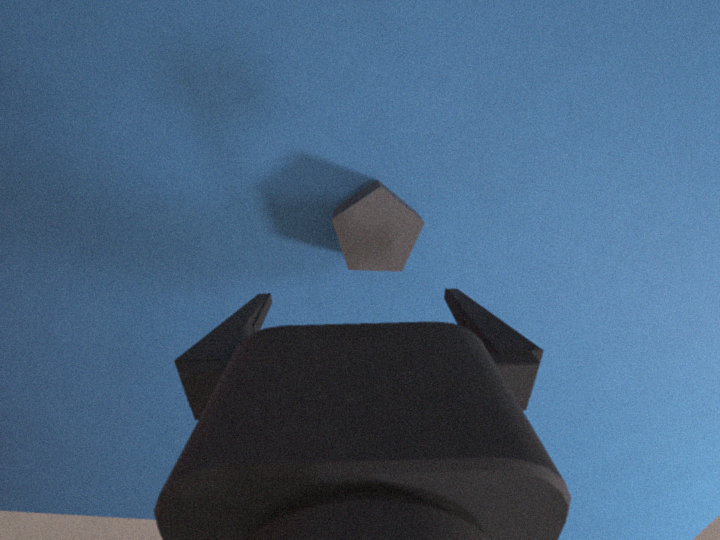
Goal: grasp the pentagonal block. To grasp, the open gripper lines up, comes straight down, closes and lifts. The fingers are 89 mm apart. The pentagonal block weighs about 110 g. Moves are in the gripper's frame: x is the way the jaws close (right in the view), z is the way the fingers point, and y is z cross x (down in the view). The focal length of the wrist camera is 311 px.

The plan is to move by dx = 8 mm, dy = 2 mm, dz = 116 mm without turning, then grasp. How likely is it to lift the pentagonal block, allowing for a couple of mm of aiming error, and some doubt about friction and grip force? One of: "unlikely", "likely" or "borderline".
borderline

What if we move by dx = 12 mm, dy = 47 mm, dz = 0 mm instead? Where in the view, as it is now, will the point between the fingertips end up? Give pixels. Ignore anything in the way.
[380, 366]

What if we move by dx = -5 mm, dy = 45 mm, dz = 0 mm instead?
[351, 363]

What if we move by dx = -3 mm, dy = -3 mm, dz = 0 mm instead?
[352, 290]

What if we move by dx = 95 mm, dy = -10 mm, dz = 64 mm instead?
[494, 234]

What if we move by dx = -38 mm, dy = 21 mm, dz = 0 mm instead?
[288, 331]

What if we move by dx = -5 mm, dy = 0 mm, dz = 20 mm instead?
[348, 278]

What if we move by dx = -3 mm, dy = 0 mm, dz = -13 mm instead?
[352, 309]

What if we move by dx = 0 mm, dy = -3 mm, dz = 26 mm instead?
[357, 269]
